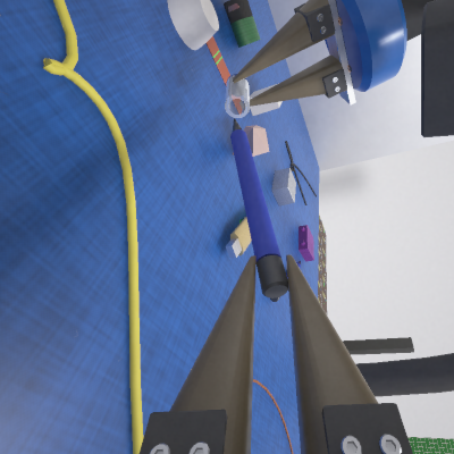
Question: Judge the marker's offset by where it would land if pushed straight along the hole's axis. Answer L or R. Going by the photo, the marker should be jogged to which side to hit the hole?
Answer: R
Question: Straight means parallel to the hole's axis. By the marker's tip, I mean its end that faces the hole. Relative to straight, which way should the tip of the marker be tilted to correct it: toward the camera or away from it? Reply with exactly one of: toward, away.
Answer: toward
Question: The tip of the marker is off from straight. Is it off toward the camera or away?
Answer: away
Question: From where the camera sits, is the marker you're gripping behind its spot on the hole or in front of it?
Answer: Behind
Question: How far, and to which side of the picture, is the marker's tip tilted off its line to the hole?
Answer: 7° to the left
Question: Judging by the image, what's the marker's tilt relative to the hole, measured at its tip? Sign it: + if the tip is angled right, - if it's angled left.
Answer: -7°
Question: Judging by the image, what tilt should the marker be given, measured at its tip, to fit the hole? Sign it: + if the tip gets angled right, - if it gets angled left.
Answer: 7°
